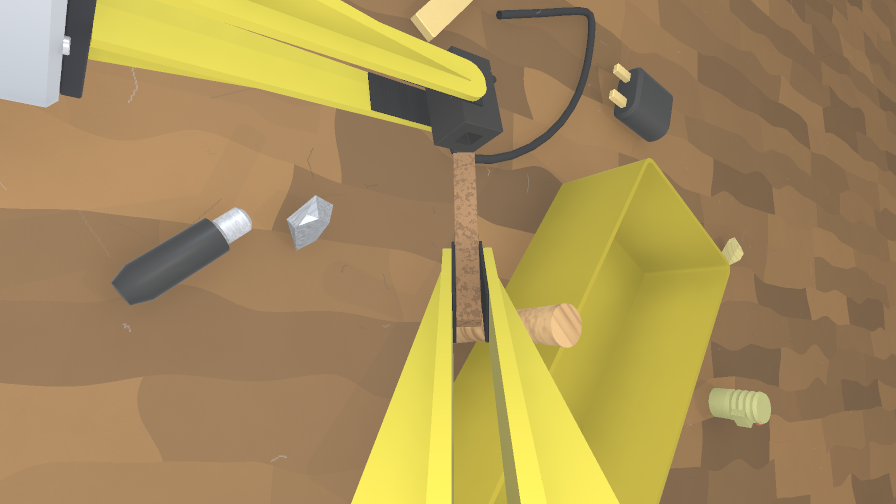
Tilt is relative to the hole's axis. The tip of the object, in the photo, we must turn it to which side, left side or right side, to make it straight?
left
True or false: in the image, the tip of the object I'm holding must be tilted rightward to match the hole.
False
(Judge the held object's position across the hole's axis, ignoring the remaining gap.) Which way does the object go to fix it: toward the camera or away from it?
Away from the camera, 7.0 mm.
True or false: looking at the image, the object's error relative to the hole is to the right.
False
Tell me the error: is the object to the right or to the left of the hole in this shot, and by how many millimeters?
To the left, 3.3 millimeters
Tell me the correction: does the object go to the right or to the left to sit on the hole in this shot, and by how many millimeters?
To the right, 3.3 millimeters
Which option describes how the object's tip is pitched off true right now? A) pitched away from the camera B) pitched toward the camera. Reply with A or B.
A
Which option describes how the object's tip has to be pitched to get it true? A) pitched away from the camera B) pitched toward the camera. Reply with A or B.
B
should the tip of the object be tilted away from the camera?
no
